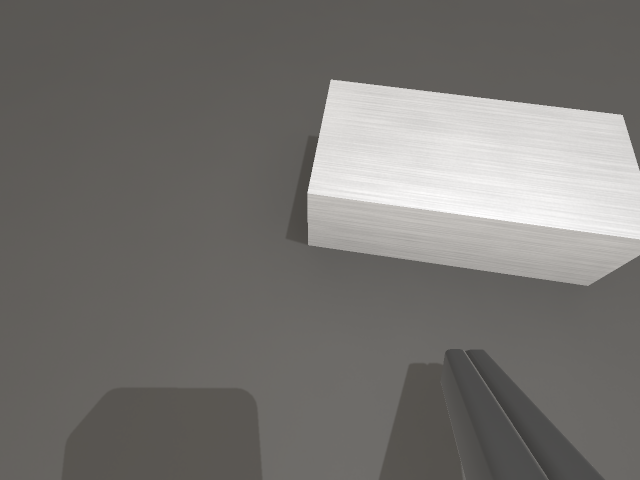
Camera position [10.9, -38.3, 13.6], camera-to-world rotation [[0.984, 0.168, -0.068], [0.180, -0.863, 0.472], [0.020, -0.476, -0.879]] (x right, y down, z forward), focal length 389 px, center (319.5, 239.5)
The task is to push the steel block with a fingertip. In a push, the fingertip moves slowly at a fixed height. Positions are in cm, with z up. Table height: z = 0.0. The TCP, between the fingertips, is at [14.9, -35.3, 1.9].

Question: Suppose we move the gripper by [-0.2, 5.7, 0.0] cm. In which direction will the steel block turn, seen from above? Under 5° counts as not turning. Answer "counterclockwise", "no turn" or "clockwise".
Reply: no turn

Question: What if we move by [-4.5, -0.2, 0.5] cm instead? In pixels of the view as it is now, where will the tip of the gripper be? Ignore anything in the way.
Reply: [310, 338]

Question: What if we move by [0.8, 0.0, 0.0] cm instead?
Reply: [490, 369]
